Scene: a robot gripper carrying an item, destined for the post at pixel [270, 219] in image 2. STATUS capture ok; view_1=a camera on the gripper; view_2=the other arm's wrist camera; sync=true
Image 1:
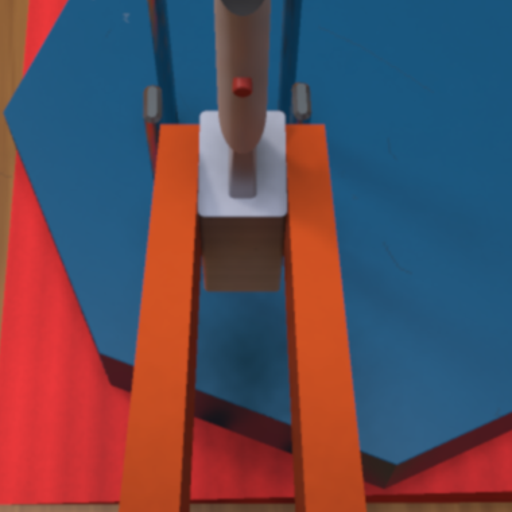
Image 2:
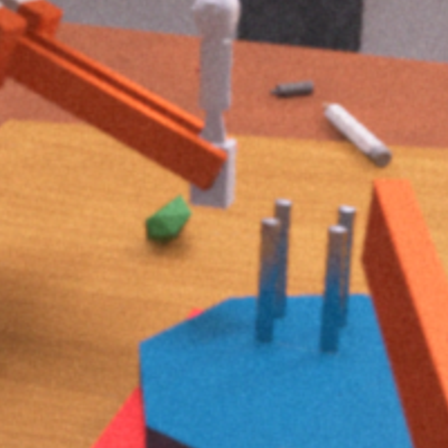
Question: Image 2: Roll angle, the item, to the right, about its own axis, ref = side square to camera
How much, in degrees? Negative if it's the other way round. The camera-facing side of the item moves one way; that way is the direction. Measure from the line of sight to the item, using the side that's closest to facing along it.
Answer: -17
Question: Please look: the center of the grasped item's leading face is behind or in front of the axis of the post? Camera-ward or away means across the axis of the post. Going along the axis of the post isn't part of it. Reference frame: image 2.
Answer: behind
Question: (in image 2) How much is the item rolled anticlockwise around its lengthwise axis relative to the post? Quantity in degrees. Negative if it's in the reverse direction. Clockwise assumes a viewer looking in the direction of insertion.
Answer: -1
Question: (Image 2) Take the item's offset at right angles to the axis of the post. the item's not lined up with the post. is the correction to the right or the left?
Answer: to the right
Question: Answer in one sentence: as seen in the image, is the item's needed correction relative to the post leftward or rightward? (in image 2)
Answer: Its needed correction is rightward.
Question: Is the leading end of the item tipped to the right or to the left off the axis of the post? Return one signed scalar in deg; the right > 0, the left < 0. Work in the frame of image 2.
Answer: 0
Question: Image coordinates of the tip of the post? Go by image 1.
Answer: [301, 98]
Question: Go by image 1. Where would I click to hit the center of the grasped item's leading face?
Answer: [242, 244]
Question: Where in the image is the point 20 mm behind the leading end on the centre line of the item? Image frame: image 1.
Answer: [242, 155]
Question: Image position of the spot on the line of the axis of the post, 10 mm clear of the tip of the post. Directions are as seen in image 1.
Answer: [306, 49]
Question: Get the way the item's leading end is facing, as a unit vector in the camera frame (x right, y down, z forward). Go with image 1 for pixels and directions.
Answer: [0.00, 0.47, 0.88]
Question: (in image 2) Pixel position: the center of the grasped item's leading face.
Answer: [211, 203]
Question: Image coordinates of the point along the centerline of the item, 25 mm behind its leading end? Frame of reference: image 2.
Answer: [213, 121]
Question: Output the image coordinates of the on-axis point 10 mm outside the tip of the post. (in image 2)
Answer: [271, 185]
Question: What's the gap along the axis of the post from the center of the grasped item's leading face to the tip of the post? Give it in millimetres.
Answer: 0 mm
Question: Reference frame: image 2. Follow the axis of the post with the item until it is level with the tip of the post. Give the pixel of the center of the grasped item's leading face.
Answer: [211, 203]
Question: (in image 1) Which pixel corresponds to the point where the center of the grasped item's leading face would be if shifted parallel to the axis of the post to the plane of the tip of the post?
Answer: [242, 245]
